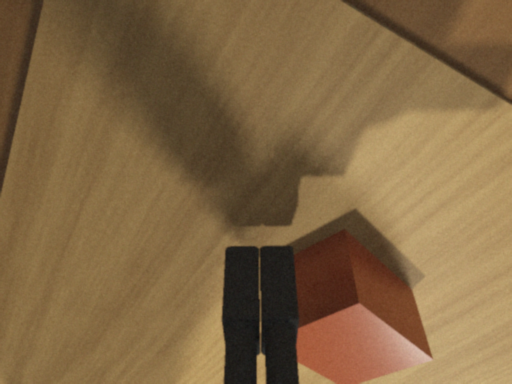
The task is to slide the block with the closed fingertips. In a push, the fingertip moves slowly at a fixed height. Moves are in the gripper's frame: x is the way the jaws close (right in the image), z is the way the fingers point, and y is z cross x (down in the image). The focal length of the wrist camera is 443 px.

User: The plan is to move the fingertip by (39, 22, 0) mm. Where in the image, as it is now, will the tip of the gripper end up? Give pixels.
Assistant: (371, 302)

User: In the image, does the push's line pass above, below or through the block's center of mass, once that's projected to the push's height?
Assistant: Above it

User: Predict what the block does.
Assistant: It slides, and turns clockwise by about 40° (seen from above).

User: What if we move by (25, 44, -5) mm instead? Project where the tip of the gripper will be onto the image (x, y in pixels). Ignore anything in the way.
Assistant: (327, 346)
